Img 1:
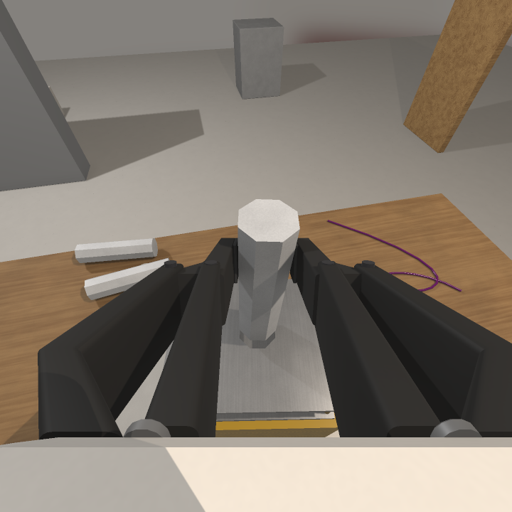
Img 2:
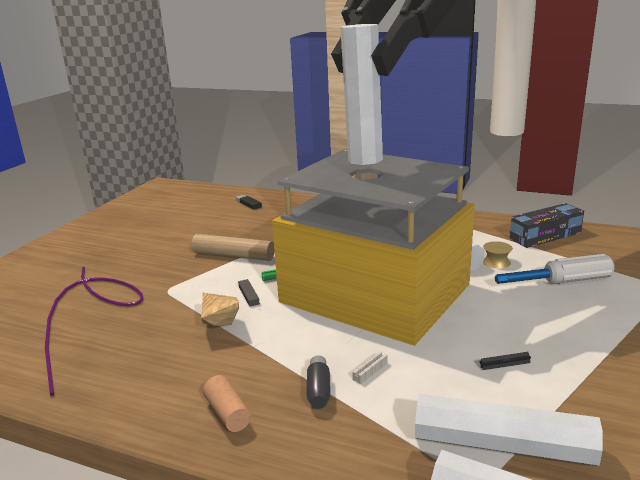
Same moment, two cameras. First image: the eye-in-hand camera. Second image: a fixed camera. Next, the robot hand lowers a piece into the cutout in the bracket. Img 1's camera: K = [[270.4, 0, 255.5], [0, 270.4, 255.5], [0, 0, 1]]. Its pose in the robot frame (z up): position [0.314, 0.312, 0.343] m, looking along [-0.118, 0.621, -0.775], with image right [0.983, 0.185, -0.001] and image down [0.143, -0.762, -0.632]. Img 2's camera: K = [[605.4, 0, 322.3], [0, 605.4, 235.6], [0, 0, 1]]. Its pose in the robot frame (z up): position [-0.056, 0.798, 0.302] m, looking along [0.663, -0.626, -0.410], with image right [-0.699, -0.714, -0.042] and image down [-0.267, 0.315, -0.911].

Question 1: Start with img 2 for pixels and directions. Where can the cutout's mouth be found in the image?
(366, 174)
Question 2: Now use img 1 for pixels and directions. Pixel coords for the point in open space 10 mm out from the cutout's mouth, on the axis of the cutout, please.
(257, 326)
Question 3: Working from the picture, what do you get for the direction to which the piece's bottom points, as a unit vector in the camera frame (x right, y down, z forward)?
[-0.04, 0.63, 0.78]
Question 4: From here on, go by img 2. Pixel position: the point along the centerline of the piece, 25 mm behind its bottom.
(364, 132)
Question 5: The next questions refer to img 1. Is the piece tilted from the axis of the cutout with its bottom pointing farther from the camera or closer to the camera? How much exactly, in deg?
0 degrees
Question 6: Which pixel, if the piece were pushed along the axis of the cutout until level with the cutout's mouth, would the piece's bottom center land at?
(257, 329)
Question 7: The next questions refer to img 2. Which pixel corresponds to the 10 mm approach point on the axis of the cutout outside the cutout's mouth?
(366, 163)
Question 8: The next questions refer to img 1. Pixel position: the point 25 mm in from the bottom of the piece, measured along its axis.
(259, 308)
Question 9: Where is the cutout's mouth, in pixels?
(257, 331)
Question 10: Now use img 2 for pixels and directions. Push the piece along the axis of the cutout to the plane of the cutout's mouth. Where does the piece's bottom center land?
(365, 174)
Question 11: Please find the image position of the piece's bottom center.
(365, 160)
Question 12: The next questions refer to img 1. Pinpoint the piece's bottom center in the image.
(257, 322)
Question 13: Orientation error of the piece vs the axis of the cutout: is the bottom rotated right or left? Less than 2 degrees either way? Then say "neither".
left
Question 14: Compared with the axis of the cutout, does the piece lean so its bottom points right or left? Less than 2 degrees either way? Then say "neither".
left
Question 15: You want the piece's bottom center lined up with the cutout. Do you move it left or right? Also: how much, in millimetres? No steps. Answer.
0.2 mm left
